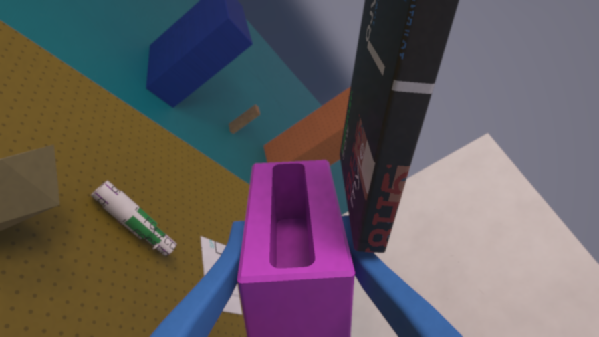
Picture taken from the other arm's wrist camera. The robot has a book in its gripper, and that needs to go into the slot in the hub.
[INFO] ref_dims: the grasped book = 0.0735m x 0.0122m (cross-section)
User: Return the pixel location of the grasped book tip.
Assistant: (358, 194)
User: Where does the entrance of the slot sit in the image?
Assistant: (290, 205)
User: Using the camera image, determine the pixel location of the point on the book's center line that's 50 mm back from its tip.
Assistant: (380, 91)
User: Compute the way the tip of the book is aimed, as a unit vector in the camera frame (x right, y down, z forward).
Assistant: [-0.08, 0.84, 0.54]
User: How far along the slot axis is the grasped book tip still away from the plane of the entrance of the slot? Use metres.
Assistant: 0.0045 m
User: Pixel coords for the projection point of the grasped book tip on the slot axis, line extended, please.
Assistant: (289, 197)
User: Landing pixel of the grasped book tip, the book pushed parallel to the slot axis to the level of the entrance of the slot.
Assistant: (357, 202)
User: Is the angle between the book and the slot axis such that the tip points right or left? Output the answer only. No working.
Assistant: left
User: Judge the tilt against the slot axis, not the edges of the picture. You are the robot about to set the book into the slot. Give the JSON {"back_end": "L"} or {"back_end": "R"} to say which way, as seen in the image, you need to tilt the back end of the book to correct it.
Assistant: {"back_end": "L"}
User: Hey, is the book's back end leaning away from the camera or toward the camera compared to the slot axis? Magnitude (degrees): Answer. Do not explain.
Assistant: toward, 2 degrees
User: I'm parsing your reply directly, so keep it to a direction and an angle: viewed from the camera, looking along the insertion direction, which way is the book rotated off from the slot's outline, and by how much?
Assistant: clockwise 3°
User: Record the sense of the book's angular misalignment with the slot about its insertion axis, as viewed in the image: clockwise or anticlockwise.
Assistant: clockwise
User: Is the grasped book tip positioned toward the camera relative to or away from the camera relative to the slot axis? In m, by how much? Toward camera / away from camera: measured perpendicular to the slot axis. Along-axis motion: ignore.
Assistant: away, 0.0030 m
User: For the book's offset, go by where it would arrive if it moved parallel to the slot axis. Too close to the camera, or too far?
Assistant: Too far.
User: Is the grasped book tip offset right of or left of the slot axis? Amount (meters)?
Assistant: right, 0.0317 m
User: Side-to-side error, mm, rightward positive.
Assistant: 31.7 mm
